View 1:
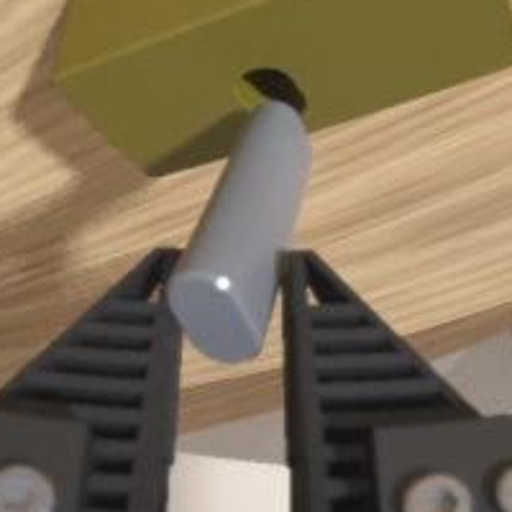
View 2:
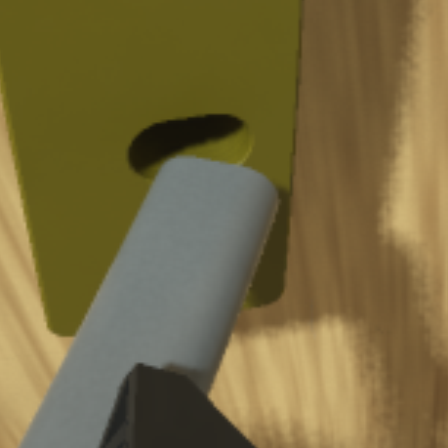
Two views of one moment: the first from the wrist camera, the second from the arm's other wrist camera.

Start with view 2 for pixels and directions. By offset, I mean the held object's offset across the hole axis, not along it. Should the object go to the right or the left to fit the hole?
It should go to the left.
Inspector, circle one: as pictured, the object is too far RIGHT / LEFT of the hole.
Right
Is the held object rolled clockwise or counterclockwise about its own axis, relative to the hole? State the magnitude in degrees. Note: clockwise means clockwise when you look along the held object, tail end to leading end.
1° counterclockwise
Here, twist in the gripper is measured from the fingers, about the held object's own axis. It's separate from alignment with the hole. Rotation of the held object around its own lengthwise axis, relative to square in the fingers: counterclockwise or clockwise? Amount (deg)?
26° counterclockwise
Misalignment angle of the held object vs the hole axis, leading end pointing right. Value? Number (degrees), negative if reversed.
28
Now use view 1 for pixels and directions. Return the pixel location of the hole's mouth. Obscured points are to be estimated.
[271, 97]
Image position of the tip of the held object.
[281, 138]
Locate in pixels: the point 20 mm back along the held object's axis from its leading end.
[258, 201]
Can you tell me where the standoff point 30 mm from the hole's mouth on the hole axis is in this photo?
[278, 251]
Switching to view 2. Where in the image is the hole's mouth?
[190, 149]
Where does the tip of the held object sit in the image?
[219, 186]
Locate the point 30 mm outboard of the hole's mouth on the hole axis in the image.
[247, 341]
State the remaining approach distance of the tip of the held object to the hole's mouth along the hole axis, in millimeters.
7.8 mm
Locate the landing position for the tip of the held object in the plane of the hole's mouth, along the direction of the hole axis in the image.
[205, 143]
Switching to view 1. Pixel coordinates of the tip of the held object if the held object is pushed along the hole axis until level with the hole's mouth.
[279, 102]
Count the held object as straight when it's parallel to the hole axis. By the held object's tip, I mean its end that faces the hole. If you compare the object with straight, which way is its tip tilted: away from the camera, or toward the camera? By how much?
Away from the camera, 27 degrees
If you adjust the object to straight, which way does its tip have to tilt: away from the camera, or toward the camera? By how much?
Toward the camera, 27 degrees
